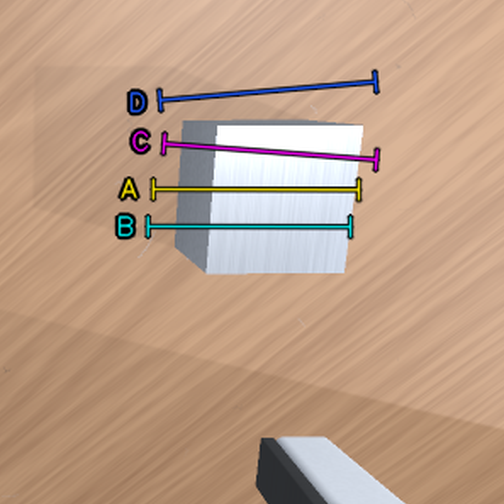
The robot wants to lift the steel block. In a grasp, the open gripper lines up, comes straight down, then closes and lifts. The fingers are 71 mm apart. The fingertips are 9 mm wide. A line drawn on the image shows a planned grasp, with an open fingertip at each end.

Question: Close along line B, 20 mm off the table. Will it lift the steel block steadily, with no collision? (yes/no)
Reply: yes
